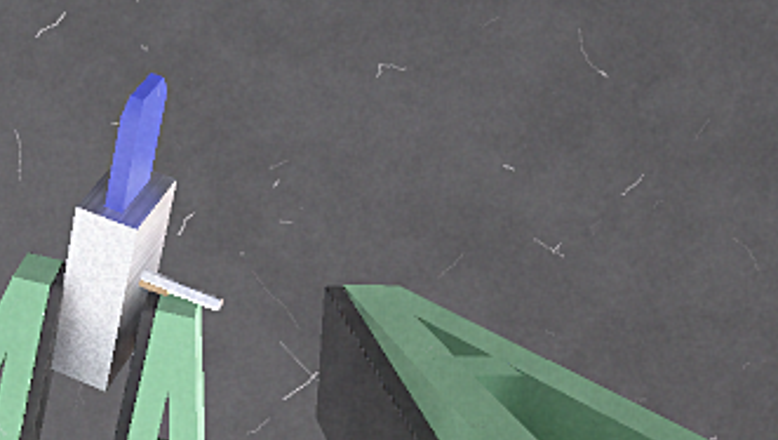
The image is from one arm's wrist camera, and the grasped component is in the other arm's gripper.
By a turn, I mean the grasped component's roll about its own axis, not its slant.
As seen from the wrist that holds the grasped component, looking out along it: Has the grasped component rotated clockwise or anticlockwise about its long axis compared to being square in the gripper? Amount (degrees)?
anticlockwise, 14°
